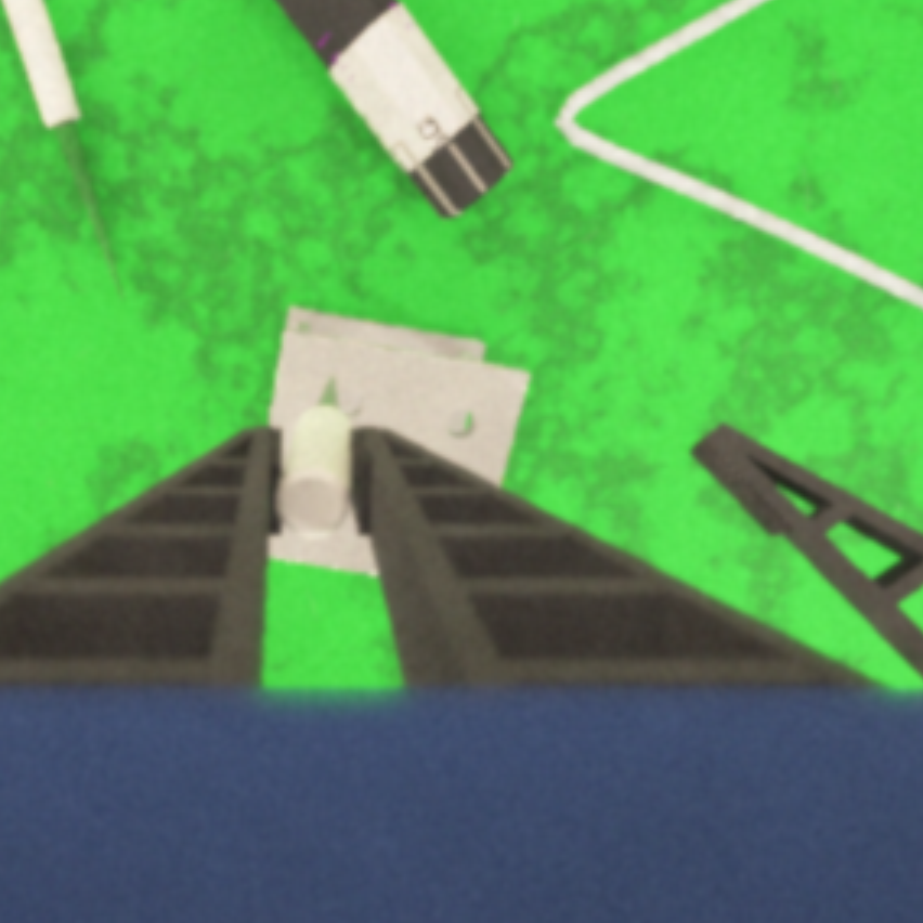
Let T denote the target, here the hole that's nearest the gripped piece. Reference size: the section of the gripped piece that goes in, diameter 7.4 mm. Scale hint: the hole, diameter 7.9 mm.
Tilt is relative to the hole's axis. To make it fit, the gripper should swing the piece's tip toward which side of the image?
Left
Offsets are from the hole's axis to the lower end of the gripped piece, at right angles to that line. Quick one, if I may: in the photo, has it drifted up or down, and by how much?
Up, 7.2 mm
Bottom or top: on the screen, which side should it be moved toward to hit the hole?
bottom
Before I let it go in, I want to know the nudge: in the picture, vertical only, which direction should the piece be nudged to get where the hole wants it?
Down
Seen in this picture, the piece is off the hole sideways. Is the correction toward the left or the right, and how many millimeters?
Toward the right, 4.3 mm
